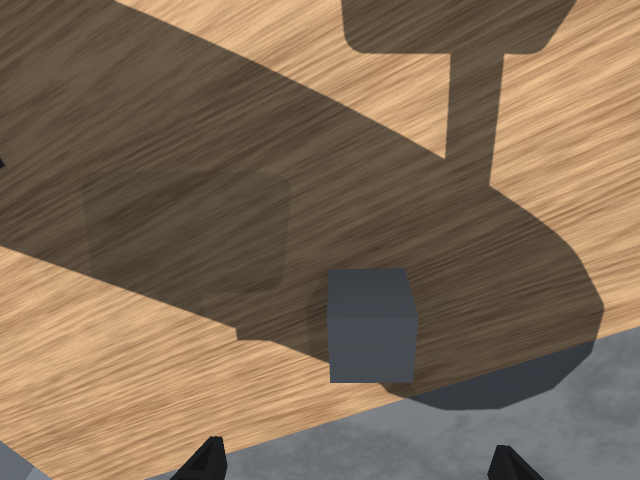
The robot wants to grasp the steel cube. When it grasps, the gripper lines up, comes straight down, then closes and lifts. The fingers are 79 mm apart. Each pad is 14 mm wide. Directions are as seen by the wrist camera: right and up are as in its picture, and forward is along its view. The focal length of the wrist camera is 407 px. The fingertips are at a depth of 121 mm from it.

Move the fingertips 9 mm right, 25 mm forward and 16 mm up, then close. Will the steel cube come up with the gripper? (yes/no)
no

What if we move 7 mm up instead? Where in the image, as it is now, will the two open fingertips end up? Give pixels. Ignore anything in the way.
(225, 428) and (491, 436)

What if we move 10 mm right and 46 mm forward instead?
(275, 393) and (469, 399)

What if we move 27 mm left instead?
(134, 451) and (399, 460)
